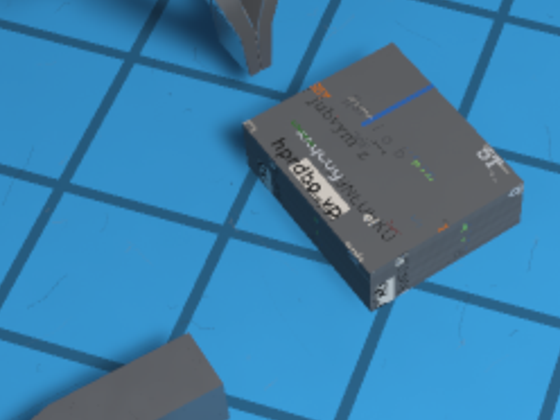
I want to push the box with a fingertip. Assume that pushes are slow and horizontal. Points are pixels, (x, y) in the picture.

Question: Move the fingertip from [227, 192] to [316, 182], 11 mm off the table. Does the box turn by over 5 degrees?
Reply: No
